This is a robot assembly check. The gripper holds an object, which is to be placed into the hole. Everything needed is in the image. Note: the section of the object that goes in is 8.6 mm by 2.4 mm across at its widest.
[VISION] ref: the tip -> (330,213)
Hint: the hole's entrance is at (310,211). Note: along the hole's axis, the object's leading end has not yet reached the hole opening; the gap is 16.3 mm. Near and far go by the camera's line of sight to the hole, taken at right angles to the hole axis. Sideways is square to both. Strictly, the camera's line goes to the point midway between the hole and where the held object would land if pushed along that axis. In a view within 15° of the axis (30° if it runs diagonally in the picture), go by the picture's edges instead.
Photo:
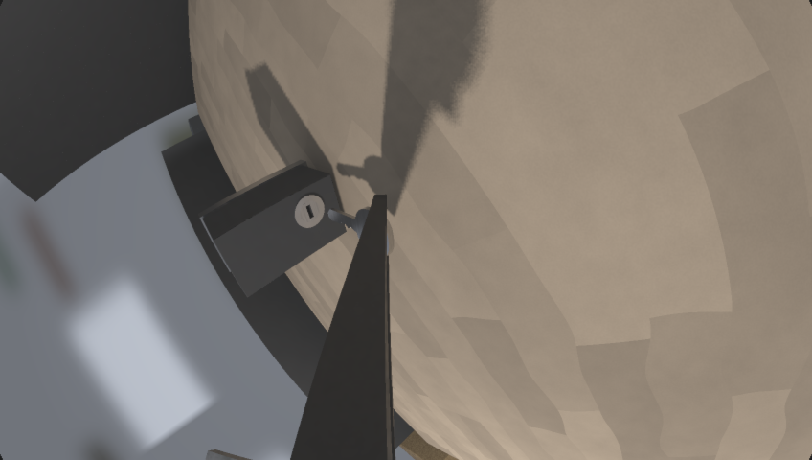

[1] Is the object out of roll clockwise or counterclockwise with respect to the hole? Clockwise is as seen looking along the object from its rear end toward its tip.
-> Clockwise
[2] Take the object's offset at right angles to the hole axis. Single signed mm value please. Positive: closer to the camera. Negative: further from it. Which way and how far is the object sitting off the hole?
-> -3.1
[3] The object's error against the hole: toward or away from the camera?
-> Away
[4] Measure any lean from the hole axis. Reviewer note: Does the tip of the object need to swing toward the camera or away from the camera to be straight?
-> The tip needs to swing 2.6° toward the camera.
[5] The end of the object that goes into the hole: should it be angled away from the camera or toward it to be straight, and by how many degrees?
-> Toward the camera, 2.6°
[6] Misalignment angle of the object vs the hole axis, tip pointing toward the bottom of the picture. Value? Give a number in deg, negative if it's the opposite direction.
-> 2.1
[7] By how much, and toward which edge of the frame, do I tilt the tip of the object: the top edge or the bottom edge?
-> 2.1° toward the top edge
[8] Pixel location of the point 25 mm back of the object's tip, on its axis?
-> (353,224)
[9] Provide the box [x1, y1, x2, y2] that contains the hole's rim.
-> [305, 204, 314, 218]
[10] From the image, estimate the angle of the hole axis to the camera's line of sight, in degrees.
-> 33.4
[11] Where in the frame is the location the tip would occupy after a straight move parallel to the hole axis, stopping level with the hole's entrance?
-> (316,207)
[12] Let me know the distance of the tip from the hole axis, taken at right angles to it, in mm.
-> 5.7
